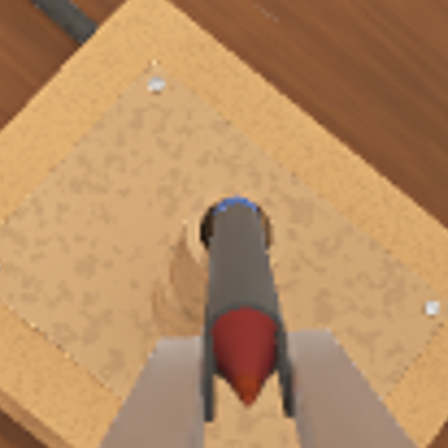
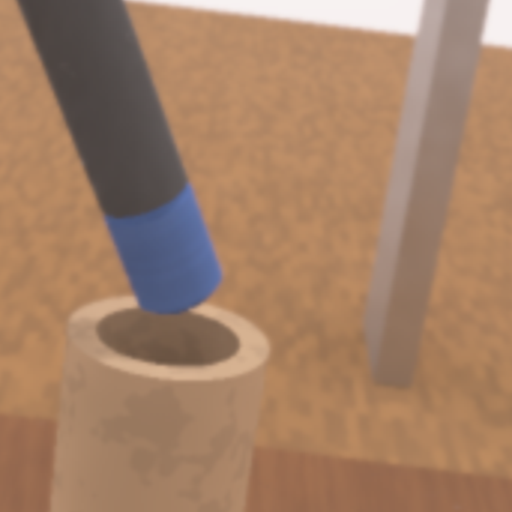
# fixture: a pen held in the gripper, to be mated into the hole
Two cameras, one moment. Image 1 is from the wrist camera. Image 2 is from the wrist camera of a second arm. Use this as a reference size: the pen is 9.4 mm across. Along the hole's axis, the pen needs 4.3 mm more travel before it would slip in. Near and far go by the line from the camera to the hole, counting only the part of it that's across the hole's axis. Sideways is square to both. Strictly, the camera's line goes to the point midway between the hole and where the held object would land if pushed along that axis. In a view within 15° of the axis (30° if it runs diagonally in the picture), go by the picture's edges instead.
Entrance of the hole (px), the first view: (236, 232)
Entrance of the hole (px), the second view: (168, 335)
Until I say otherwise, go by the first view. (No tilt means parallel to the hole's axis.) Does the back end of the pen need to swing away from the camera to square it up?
Yes
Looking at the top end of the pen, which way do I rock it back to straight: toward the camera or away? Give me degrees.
Away from the camera, 26°
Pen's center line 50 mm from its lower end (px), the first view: (239, 260)
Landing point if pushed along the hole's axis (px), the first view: (233, 225)
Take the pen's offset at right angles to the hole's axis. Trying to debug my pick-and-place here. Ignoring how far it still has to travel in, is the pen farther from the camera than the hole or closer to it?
Farther
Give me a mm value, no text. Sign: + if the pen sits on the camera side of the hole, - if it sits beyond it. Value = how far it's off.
-1
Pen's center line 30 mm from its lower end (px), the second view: (83, 33)
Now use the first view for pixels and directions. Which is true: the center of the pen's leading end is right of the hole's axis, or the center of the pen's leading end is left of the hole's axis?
Left
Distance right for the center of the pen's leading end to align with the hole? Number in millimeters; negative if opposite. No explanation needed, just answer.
1
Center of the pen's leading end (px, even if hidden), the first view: (236, 218)
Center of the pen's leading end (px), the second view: (182, 294)
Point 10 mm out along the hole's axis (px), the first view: (243, 218)
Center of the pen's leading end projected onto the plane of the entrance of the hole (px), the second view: (177, 331)
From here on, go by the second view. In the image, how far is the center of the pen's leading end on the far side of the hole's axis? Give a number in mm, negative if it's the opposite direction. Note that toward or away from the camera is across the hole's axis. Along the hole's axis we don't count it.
1
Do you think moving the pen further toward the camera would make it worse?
No
